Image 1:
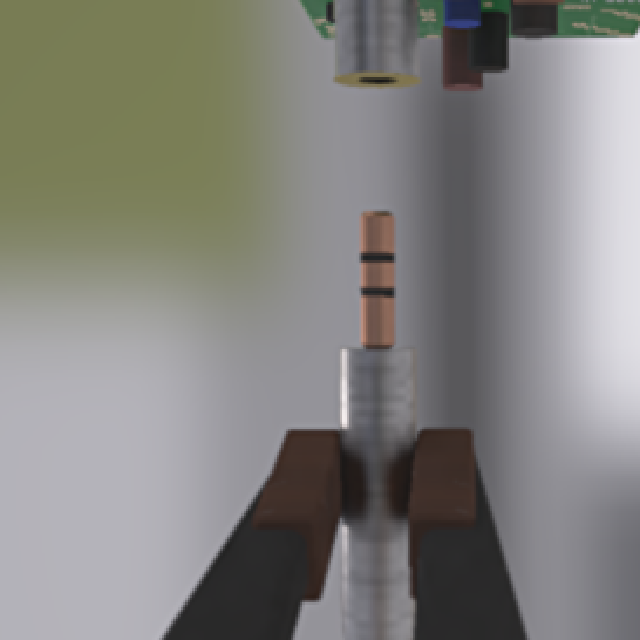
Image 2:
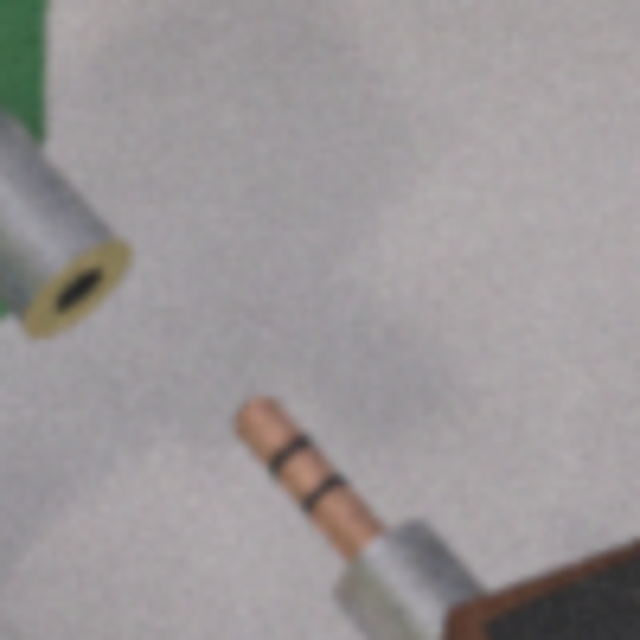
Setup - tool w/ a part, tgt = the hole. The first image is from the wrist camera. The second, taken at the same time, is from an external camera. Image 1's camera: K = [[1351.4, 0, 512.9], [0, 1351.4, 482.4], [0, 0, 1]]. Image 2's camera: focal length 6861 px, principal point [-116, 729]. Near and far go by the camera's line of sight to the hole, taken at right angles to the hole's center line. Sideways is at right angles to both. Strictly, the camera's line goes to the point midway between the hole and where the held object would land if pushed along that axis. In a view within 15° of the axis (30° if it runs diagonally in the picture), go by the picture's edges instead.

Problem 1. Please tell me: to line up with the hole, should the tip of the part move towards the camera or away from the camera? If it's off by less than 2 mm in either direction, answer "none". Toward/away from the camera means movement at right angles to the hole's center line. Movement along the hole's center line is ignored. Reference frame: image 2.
none
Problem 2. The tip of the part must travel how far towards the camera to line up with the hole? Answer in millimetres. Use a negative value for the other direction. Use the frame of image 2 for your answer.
1.2
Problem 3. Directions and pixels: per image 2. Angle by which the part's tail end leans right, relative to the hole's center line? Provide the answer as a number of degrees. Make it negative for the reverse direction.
-1
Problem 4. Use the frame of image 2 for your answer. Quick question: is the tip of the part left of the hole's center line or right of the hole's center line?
Right
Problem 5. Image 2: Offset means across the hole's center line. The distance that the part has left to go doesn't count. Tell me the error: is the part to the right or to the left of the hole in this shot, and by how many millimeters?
To the right, 3.2 millimeters
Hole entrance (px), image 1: [377, 80]
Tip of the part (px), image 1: [377, 211]
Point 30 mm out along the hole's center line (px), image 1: [381, 370]
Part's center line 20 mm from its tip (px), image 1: [378, 406]
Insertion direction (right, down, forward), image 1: [0.00, -0.99, -0.11]
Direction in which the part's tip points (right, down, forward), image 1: [0.01, -0.99, -0.13]
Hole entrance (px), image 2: [78, 289]
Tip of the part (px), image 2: [248, 408]
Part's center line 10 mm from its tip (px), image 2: [343, 518]
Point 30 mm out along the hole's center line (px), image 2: [364, 615]
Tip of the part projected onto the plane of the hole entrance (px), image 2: [119, 262]
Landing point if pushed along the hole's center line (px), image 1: [375, 73]
